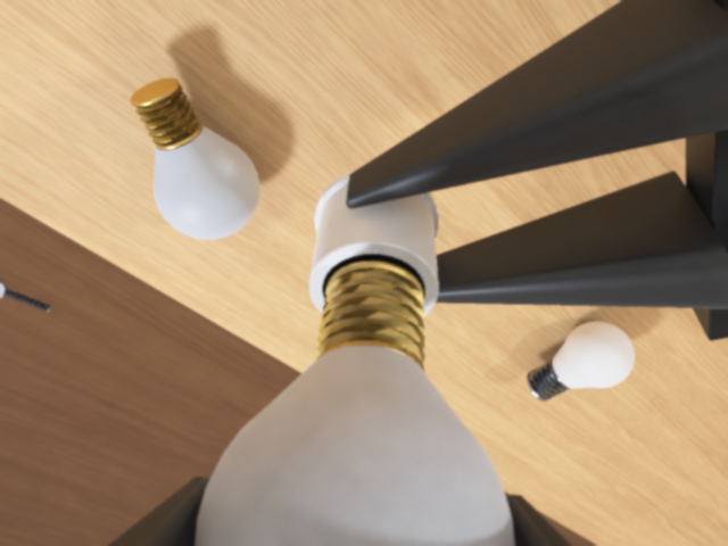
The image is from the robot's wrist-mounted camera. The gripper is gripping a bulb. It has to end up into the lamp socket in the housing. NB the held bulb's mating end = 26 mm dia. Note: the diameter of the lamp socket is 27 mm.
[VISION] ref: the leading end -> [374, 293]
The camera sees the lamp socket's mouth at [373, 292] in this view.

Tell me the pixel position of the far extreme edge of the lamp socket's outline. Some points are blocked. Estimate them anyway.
[372, 325]

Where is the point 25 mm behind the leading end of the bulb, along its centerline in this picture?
[368, 375]

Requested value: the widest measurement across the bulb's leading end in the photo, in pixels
91

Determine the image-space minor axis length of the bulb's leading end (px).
60

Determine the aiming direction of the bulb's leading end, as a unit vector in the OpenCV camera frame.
[0.07, -0.72, 0.69]

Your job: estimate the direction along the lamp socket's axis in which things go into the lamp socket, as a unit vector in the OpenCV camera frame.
[0.04, -0.69, 0.72]

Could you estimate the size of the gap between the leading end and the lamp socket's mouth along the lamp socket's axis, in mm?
1.0

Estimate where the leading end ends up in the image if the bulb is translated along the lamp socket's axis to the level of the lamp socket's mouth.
[374, 290]

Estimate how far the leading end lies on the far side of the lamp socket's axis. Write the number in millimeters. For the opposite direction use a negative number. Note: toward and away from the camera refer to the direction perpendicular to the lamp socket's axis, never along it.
-0.5

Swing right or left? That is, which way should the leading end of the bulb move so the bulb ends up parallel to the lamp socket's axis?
left

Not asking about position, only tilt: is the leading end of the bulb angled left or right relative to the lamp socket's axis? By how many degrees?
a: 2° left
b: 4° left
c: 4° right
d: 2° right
d

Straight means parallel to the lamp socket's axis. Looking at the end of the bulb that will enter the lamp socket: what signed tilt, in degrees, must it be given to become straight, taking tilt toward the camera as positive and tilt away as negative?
-2°

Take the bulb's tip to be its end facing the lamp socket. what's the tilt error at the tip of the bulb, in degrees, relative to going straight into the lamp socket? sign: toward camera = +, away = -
+2°

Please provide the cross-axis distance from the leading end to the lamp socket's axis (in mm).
0.6
